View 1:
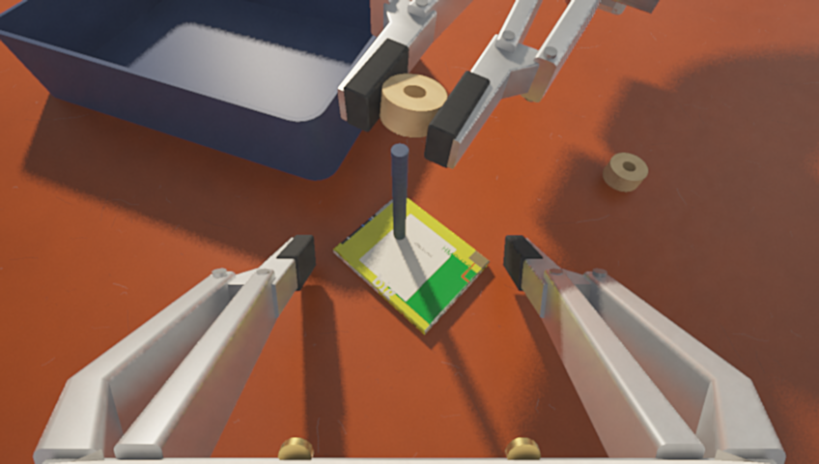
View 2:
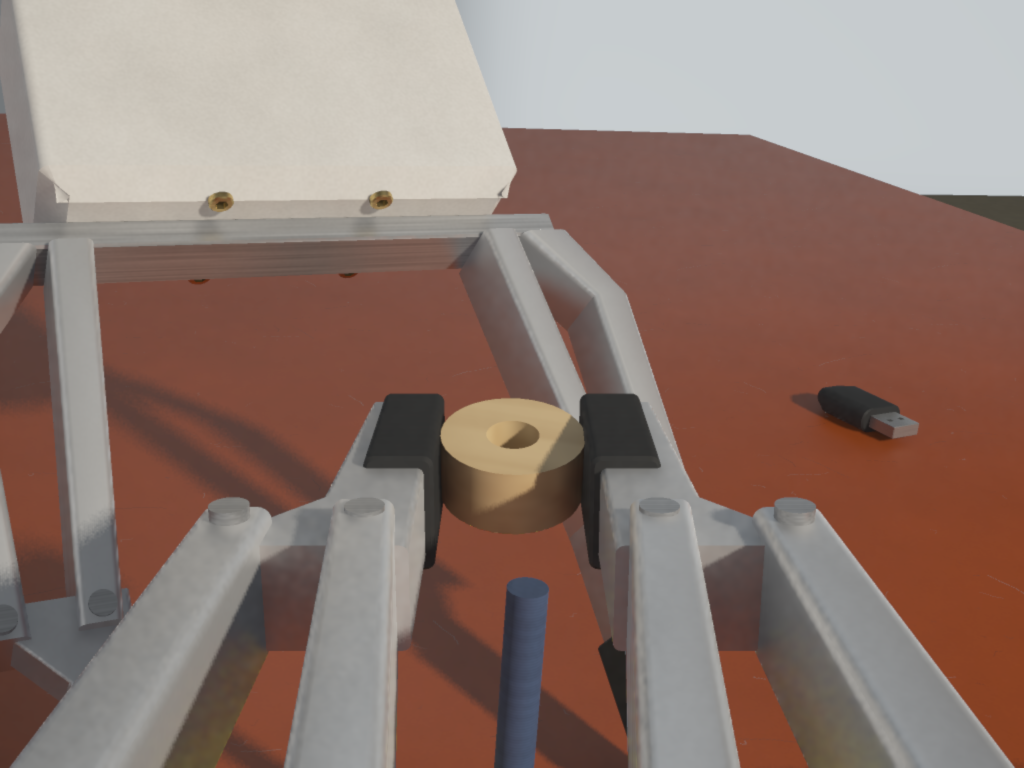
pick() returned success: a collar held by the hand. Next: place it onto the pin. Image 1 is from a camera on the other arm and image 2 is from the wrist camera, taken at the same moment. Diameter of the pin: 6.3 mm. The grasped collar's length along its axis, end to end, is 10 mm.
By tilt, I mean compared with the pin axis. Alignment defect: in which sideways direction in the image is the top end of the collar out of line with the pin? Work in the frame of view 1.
Right
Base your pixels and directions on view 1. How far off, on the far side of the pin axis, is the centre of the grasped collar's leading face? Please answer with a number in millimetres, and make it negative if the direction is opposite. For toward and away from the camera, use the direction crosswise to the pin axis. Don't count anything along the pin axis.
-0.7
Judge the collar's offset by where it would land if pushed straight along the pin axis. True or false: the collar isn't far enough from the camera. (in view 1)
True
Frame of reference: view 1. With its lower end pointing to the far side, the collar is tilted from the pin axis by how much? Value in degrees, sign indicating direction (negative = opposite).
-8
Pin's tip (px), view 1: (399, 150)
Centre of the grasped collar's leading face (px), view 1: (410, 118)
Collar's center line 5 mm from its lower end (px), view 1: (412, 105)
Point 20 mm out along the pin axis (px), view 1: (400, 106)
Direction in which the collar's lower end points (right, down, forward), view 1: [-0.13, 0.62, 0.77]
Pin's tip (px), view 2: (527, 587)
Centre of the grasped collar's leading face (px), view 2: (511, 493)
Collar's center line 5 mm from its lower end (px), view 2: (512, 464)
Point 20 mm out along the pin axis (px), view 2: (537, 464)
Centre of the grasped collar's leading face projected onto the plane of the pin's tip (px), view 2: (504, 589)
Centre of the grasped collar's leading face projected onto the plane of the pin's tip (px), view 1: (409, 151)
